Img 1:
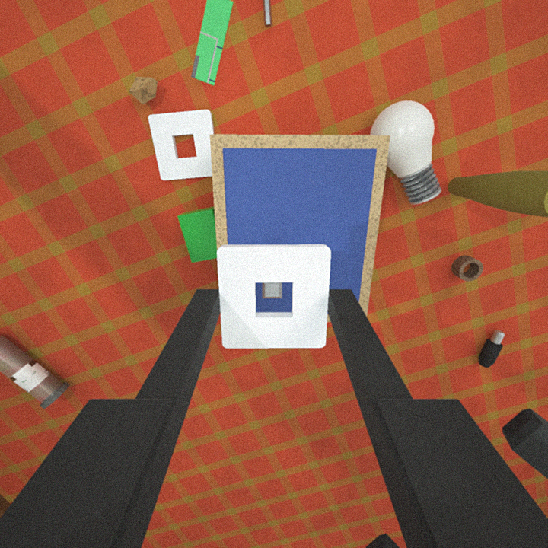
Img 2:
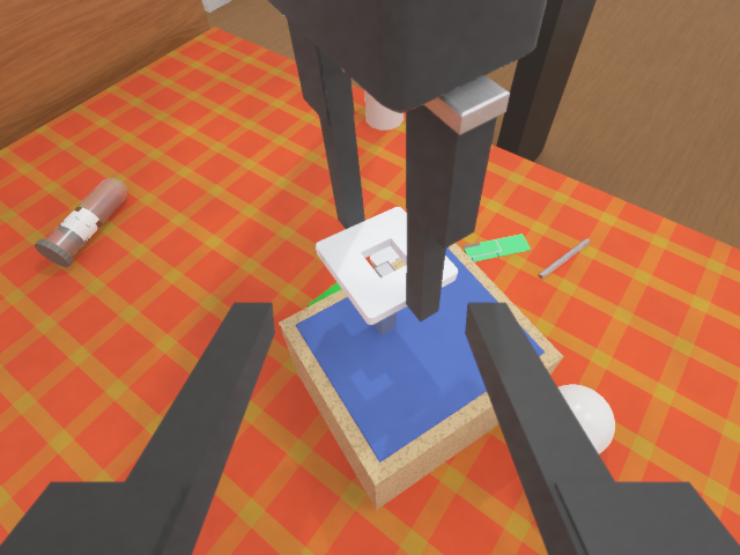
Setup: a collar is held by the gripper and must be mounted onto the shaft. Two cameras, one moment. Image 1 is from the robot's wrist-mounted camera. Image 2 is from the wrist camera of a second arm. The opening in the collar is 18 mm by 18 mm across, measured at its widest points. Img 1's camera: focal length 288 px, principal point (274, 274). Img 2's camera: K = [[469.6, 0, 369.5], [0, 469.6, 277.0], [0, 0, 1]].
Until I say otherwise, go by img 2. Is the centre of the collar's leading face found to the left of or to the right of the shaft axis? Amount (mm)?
right, 0.1 mm

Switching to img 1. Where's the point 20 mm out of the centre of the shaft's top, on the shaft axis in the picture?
(271, 308)

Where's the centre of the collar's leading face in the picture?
(273, 295)

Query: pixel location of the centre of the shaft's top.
(272, 290)

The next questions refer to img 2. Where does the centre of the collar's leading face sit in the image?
(385, 265)

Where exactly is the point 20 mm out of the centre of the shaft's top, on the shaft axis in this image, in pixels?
(385, 244)

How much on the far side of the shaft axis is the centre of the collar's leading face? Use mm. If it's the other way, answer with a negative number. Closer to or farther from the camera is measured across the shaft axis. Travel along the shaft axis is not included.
-1.0

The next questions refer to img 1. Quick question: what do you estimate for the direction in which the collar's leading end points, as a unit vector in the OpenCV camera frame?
[-0.01, -0.29, 0.96]

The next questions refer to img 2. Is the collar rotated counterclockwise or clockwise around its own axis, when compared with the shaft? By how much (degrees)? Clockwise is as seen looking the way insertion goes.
0 deg

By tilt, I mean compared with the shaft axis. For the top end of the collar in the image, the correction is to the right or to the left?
left

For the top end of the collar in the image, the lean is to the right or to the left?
right

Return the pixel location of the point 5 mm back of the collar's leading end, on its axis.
(385, 258)

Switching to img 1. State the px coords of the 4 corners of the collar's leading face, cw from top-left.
(219, 244), (328, 244), (323, 341), (224, 341)

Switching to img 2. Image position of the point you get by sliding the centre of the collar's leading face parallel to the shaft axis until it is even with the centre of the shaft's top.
(385, 271)

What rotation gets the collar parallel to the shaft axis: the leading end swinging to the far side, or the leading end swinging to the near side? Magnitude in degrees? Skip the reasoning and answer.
far side, 1 deg

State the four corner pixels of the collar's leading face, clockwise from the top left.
(314, 251), (398, 213), (457, 279), (369, 326)

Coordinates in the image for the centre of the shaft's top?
(384, 269)

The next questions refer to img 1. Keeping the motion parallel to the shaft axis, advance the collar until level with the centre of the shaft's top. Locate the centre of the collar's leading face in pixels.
(273, 291)

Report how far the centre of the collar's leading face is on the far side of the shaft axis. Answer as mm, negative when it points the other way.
0.5
